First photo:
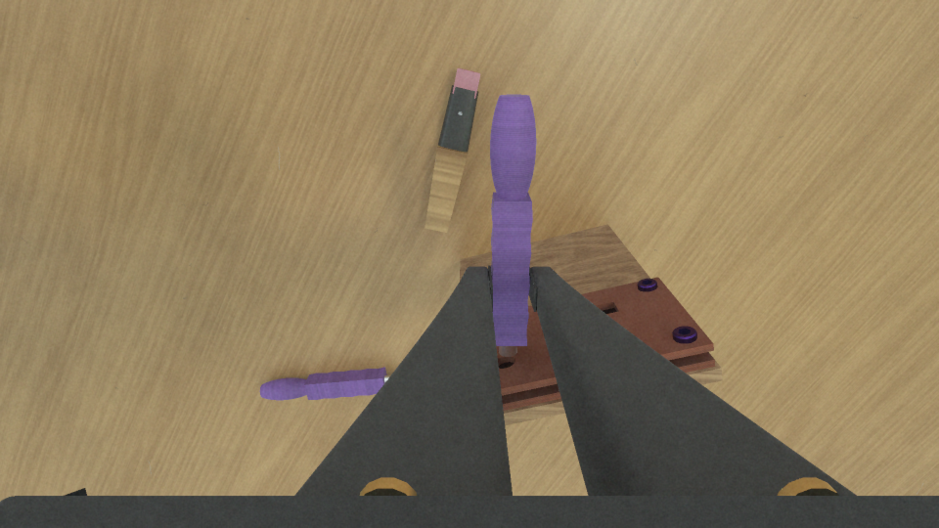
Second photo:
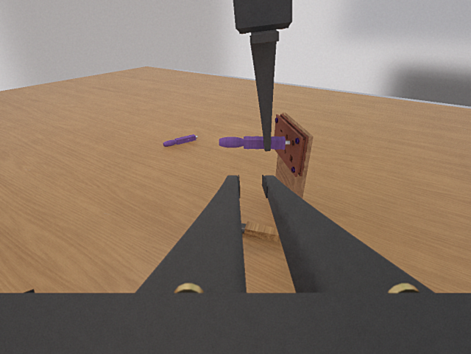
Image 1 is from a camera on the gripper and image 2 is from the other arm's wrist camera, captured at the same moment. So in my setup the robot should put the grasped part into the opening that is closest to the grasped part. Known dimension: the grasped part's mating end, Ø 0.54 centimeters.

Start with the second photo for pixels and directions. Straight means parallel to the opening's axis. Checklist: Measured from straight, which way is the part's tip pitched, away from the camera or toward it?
The tip is pitched 13° toward the camera.

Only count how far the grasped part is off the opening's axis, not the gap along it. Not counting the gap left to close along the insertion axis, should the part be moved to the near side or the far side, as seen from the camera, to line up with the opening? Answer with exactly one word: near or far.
near

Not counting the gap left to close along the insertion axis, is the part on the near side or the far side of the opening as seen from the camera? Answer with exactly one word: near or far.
far

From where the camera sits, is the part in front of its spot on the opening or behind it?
behind

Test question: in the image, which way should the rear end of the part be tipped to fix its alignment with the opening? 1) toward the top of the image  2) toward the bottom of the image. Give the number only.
2

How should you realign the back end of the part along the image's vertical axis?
Tilt it down
